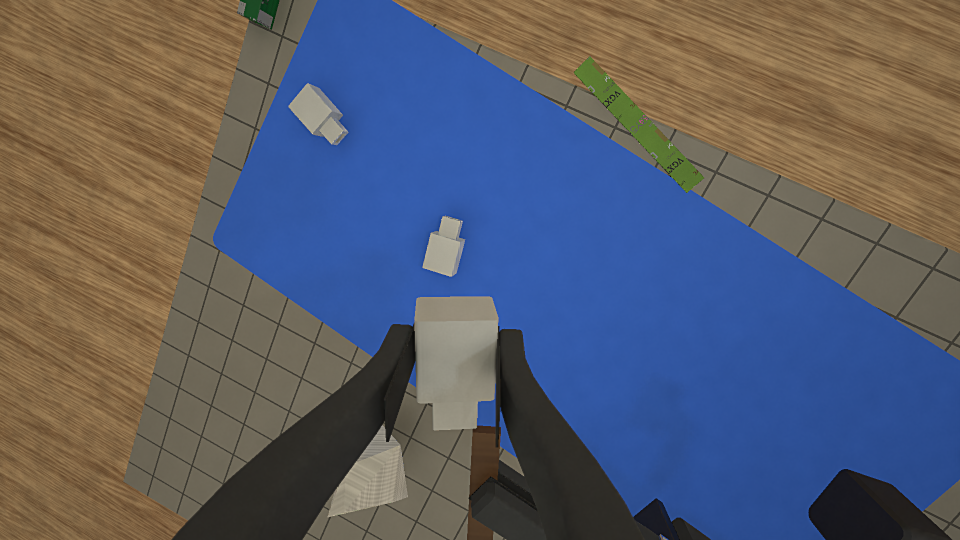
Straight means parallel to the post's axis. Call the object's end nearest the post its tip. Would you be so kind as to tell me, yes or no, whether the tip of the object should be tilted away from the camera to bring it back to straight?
No
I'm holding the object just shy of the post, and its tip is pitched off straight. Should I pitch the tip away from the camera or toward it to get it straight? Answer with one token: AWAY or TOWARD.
TOWARD
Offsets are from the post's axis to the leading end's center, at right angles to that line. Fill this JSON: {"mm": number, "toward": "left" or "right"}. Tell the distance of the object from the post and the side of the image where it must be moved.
{"mm": 12, "toward": "right"}
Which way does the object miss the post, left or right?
left
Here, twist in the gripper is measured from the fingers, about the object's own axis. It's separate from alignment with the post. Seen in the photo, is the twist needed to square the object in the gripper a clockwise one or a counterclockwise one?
It's a clockwise twist.
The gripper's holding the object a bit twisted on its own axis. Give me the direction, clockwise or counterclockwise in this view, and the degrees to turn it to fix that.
Clockwise, 8°
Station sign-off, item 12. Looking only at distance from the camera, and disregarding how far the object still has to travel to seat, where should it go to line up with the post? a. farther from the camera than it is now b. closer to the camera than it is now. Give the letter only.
b
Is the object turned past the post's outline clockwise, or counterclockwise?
counterclockwise
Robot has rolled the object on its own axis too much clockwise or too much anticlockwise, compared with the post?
anticlockwise
